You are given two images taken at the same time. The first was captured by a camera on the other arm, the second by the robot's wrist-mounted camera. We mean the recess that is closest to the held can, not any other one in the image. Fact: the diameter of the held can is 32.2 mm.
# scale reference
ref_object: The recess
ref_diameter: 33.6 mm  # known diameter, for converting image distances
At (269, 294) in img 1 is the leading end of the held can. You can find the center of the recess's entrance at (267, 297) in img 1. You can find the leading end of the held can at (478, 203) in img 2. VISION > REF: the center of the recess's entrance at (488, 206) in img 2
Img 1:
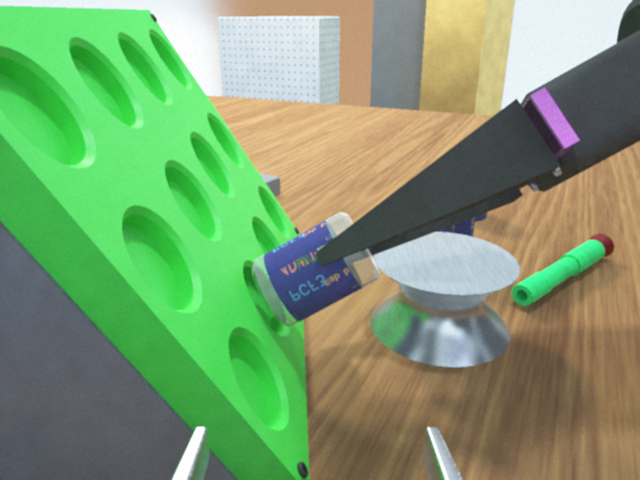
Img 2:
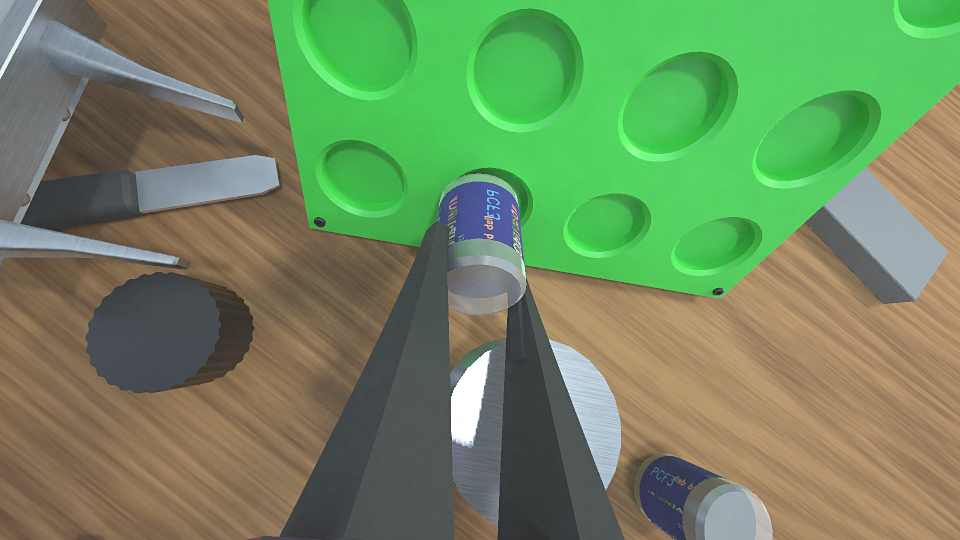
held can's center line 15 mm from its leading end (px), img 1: (299, 278)
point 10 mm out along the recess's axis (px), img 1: (286, 287)
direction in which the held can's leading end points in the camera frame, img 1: [-0.87, 0.48, 0.10]
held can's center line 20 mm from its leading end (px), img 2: (478, 237)
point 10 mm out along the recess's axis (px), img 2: (488, 221)
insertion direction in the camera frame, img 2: [0.04, -0.74, 0.68]
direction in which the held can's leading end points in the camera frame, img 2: [0.00, -0.76, 0.65]
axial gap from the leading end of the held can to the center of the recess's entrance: 3 mm
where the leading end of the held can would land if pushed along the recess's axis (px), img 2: (479, 198)
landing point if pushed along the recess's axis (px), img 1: (262, 298)
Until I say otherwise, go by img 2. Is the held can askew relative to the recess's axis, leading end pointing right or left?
left
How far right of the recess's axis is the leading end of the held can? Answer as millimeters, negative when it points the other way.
-4
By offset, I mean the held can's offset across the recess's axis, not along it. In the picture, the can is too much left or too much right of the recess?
Too much left
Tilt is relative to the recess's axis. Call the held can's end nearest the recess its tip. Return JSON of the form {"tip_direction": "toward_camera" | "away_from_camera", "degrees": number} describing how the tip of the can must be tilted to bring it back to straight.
{"tip_direction": "away_from_camera", "degrees": 2}
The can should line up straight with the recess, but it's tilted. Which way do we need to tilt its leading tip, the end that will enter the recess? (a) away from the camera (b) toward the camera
a
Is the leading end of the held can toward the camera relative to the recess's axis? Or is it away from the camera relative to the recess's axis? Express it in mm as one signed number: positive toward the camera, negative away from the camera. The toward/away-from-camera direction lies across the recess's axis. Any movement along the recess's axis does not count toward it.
+4
